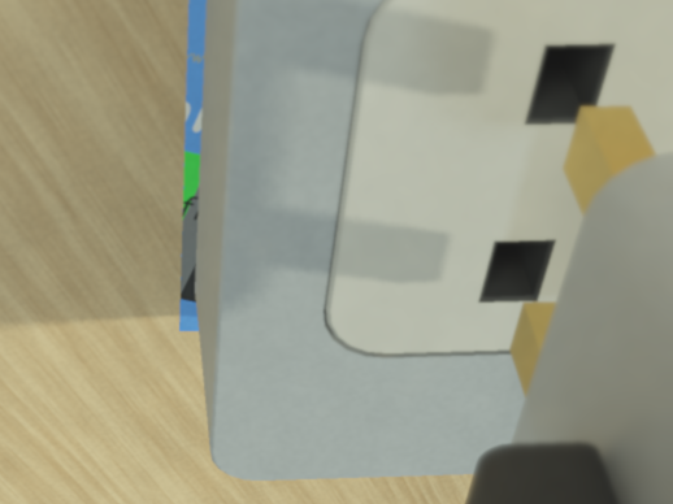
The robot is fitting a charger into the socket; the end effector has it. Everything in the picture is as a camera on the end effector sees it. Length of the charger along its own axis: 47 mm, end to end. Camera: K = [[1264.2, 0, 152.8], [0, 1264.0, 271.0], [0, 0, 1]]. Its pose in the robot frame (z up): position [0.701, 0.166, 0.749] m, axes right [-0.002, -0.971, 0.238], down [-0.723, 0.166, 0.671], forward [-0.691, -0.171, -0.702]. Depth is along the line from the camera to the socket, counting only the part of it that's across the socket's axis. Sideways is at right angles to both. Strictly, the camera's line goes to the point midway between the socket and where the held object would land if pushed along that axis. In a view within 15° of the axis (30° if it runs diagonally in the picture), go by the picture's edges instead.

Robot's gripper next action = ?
It's lined up and straight, so push it straight in.
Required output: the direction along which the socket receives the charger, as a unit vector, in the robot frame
[0.00, -0.20, -0.98]
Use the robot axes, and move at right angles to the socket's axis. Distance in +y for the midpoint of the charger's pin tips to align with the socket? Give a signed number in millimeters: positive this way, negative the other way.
0
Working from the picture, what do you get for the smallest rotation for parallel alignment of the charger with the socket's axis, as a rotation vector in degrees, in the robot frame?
[0, 0, 0]
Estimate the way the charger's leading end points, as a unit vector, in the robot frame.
[0.00, -0.20, -0.98]
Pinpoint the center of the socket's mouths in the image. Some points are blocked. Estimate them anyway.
(540, 184)
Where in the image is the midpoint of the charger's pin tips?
(563, 234)
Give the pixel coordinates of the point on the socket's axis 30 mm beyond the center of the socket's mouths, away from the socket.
(647, 443)
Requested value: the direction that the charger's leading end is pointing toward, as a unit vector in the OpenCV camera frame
[-0.04, -0.69, 0.72]
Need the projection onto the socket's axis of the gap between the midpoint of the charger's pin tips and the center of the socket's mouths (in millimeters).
7 mm
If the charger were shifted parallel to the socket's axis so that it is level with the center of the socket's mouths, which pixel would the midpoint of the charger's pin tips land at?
(542, 184)
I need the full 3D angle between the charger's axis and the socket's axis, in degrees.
0.3°
